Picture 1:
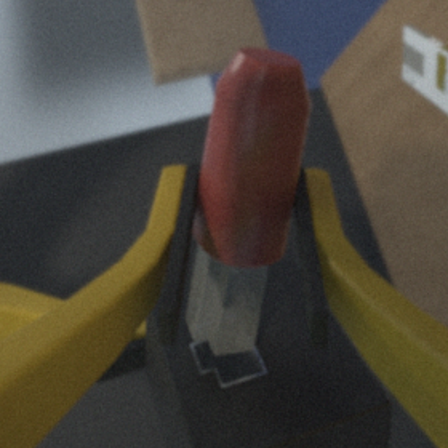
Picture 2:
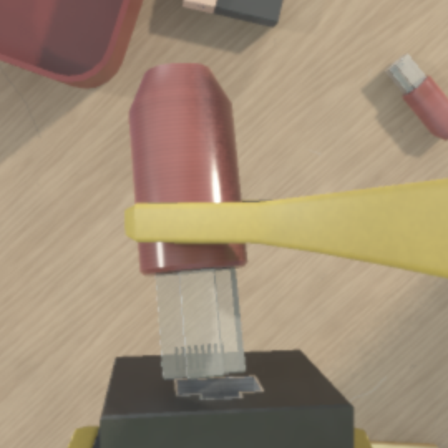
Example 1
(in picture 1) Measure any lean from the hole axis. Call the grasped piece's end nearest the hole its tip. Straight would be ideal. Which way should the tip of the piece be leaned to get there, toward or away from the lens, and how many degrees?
Away from the lens, 7.1°

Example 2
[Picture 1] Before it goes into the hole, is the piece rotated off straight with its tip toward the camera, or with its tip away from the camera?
It's rotated with its tip toward the camera.

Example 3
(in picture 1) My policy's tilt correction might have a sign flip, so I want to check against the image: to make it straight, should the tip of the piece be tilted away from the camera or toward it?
The tip should be tilted away from the camera.

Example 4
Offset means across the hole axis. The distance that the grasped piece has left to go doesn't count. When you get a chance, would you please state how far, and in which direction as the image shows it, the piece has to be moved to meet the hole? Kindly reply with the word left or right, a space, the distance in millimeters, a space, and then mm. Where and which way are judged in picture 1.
right 2 mm

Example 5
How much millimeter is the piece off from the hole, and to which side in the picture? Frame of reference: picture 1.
2 mm to the left

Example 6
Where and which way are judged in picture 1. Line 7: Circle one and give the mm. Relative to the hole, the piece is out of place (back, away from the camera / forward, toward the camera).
Back, away from the camera, 2 mm

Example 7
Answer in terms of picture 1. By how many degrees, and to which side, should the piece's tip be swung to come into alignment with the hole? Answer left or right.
8.9 degrees, right

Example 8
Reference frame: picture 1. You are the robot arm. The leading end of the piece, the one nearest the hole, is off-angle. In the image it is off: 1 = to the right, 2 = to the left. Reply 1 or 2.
2
